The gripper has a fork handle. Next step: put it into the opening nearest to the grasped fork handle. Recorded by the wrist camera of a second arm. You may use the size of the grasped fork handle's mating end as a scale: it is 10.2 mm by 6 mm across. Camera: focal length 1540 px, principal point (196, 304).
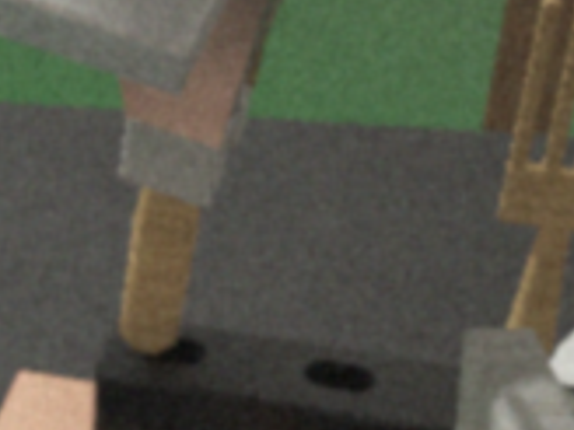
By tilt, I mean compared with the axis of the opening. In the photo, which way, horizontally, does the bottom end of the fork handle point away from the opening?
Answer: Left
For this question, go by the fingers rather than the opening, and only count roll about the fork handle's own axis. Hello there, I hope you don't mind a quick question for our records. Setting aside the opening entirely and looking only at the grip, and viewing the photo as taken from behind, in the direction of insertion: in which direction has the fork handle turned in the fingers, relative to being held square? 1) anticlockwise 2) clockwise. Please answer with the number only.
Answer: 1
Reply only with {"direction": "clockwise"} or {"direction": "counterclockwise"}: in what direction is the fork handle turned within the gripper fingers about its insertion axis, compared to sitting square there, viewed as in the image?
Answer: {"direction": "counterclockwise"}
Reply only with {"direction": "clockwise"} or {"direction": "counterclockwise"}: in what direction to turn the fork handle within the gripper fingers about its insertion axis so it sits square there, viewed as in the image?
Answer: {"direction": "clockwise"}
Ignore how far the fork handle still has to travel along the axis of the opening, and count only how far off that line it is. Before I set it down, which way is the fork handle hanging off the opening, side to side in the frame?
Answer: Left
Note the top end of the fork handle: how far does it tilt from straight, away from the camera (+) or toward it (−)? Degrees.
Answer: -22°
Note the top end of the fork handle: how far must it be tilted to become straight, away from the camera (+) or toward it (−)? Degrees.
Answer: 22°
